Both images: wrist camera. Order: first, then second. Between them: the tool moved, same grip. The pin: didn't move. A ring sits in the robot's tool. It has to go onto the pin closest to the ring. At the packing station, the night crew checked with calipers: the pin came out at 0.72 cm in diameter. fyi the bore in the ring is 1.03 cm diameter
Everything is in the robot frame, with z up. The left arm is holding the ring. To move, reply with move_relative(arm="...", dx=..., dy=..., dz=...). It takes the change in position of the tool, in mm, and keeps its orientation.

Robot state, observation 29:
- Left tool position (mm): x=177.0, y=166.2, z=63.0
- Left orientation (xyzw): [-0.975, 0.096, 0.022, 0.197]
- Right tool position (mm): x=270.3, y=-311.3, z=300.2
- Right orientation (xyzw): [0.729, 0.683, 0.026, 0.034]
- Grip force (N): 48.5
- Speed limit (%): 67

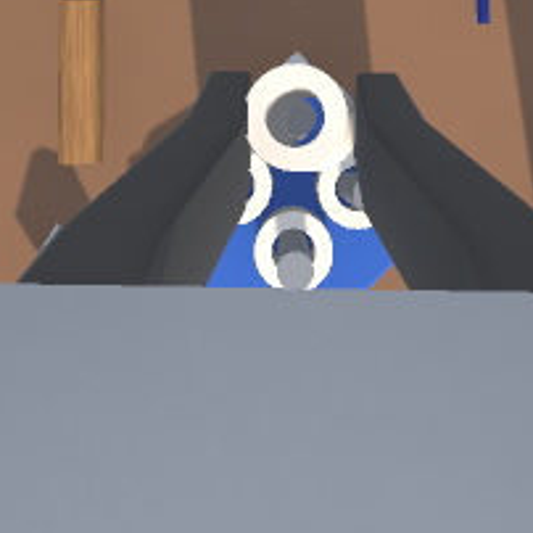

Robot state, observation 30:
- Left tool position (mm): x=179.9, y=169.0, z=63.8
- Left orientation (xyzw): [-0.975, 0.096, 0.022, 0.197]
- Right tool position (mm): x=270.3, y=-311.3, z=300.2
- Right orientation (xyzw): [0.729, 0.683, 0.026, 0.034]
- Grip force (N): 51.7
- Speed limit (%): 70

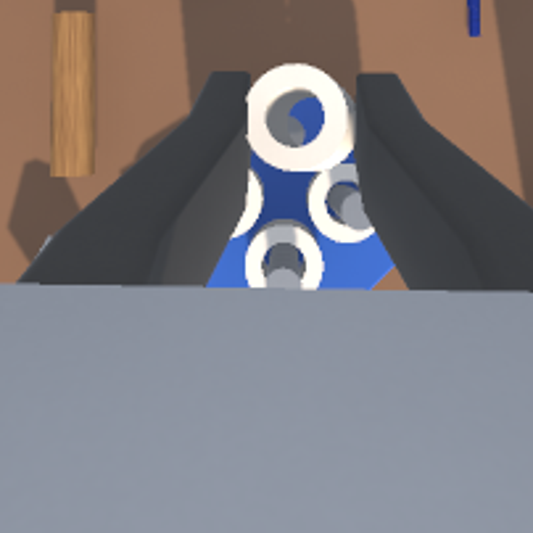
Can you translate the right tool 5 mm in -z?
move_relative(arm="right", dx=0.0, dy=0.0, dz=-5.0)
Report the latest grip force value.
51.7 N
